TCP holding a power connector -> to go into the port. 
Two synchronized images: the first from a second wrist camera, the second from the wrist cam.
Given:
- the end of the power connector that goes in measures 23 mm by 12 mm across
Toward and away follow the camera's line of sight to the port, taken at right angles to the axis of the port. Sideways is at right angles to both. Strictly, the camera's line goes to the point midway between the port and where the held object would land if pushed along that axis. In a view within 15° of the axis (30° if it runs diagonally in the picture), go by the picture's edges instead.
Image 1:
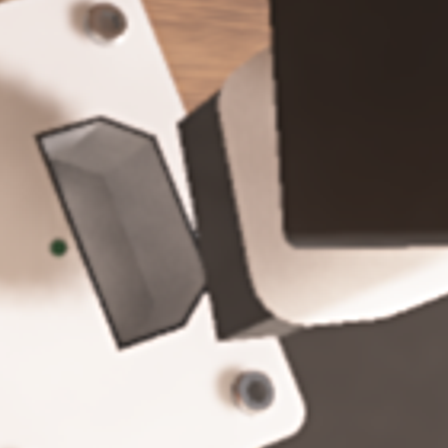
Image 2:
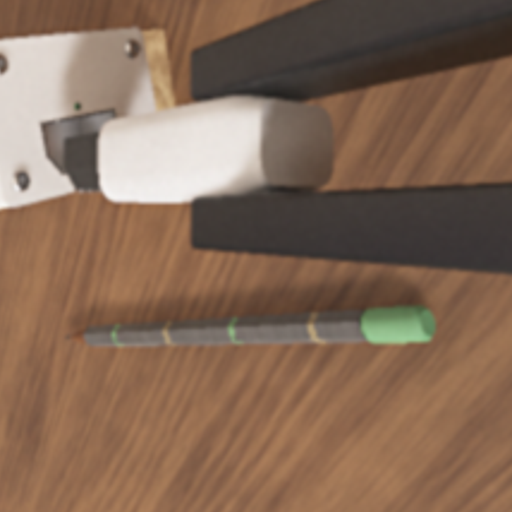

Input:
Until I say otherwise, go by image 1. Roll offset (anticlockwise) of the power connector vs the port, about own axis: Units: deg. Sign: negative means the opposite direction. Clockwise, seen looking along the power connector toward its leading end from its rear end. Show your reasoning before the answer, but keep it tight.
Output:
Across its leading end, its midline runs from (226, 121) to (268, 338)
Matched to the port, that would run from (205, 124) to (289, 333)
So it's rolled about 13° clockwise
Final answer: -13
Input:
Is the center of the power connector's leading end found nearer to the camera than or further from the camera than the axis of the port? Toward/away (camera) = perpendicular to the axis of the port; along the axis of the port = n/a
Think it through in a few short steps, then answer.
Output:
Image 1: leading end at (247, 228), port at (130, 224)
Image 2: leading end at (101, 166), port at (83, 142)
Let g be the gap along the axis, d the offset away from image 1's camera, and s the offset downward in image 1
s ≈ 6.6 mm
In image 1 it looks 9.6 mm out along the axis: 0.48 g + 0.88 d - 0.03 s = 9.6
In image 2 it looks 3.4 mm out along the axis: 0.64 g + 0.18 d - 0.75 s = 3.4
Solving: g = 11.7 mm, d = 4.7 mm
Final answer: further
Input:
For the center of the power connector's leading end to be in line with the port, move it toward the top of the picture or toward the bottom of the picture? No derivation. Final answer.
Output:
up
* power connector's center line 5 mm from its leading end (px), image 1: (270, 214)
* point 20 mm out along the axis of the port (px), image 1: (214, 169)
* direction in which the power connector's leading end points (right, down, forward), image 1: [-0.30, 0.25, 0.92]
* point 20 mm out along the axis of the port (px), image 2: (138, 133)
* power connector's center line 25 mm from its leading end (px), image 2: (181, 157)
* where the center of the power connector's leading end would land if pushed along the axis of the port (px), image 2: (70, 169)
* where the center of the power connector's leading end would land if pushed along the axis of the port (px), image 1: (196, 256)
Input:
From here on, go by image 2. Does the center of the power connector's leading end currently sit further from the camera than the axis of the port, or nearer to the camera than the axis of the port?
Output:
nearer
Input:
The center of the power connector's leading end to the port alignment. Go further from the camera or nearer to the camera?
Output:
further
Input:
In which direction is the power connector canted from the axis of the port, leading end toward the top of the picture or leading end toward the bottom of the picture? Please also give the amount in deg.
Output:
0°
